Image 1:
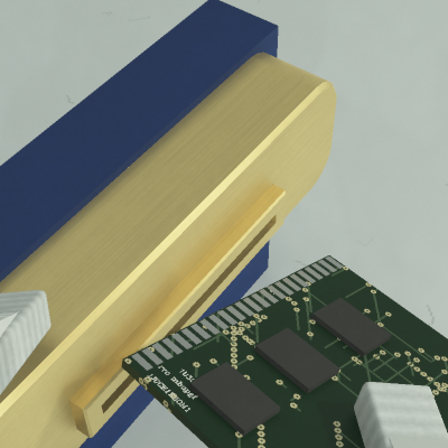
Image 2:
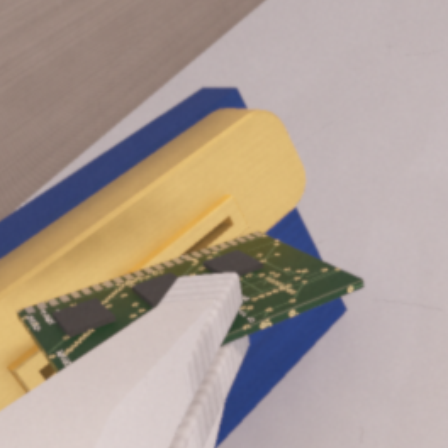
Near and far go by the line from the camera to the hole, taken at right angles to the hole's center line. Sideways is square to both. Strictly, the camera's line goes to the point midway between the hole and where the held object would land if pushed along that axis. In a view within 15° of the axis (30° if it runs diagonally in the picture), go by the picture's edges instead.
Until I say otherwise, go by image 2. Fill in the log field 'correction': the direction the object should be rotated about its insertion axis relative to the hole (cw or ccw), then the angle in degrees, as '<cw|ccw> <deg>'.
ccw 19
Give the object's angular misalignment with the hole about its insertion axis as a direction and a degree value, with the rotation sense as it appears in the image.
clockwise 19 deg
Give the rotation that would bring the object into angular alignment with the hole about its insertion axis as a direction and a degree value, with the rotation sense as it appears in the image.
anticlockwise 19 deg
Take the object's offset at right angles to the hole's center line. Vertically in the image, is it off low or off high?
High
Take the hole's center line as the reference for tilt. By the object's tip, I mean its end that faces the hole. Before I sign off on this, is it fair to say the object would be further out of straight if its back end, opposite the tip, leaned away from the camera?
No
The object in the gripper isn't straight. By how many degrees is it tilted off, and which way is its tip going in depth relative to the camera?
7°, tip away from the camera
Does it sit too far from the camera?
No.
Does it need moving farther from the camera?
Yes.
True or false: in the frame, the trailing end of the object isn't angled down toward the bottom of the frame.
False
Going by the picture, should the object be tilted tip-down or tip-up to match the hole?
tip-down
